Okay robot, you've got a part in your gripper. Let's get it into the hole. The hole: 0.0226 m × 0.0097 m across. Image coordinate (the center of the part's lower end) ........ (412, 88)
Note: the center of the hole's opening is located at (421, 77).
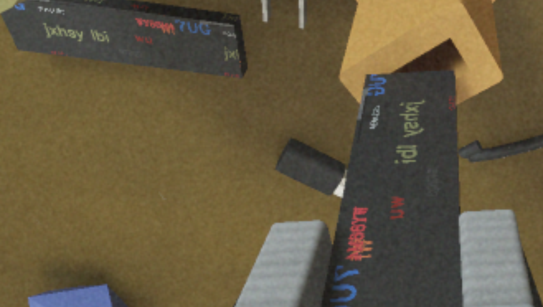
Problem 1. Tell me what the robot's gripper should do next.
Twist the part 28° anticlockwise, as seen from its rear end. Move the part 2 mm to the right and 2 mm toward the viewer. Then push it straight in.
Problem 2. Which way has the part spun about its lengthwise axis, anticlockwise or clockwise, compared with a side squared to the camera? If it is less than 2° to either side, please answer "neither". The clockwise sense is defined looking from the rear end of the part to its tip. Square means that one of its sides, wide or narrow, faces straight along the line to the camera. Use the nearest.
Anticlockwise
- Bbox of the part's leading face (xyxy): [365, 69, 456, 105]
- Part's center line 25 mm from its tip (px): (407, 149)
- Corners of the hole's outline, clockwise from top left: (372, 83), (450, 37), (470, 70), (395, 112)
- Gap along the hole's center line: 1 mm
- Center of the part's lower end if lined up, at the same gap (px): (421, 80)
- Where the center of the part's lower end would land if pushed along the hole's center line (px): (412, 85)
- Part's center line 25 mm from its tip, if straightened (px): (407, 149)
